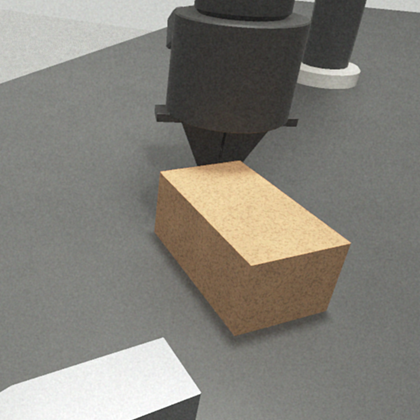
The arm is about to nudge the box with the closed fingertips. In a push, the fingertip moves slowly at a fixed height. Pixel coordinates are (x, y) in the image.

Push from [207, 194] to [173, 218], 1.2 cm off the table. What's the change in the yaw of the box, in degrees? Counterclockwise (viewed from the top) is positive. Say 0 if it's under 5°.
20
